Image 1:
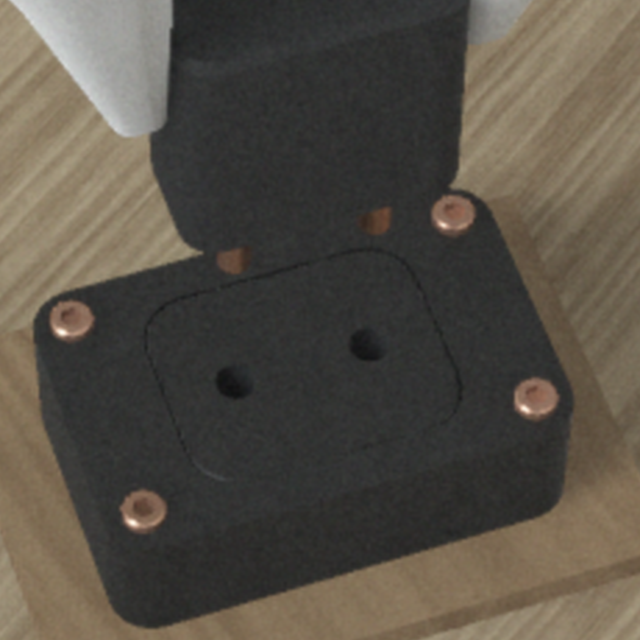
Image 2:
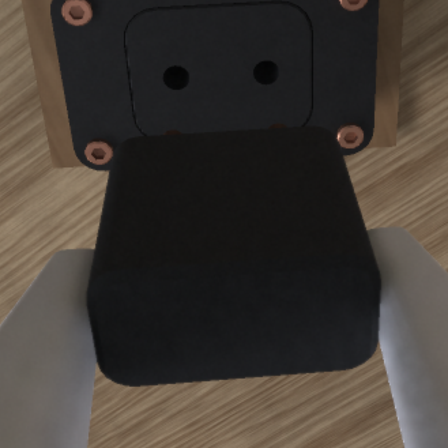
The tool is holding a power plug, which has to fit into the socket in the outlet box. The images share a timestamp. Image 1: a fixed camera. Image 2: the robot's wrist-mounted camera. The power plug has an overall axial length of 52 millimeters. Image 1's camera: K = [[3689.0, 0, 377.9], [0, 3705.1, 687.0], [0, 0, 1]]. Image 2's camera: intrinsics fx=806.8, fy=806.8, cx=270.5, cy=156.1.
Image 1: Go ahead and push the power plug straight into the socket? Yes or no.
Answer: Yes. It's lined up and straight, so slide it straight in.
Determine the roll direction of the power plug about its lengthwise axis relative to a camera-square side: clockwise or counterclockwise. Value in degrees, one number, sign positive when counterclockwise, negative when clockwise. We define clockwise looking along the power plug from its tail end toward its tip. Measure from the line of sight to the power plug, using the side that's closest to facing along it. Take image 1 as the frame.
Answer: 19
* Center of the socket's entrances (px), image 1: x=302, y=362
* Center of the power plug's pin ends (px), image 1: x=304, y=242
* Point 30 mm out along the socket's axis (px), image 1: x=304, y=229
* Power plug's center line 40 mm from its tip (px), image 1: x=305, y=42
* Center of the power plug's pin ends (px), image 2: x=225, y=135
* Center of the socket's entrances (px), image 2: x=221, y=75
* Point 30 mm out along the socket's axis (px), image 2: x=225, y=143
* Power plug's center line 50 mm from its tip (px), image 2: x=236, y=319
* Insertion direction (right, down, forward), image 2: [-0.08, -0.49, 0.87]
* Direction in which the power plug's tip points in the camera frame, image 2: [-0.08, -0.49, 0.87]
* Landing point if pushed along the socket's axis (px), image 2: x=221, y=75
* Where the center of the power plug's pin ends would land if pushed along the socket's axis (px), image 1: x=303, y=362
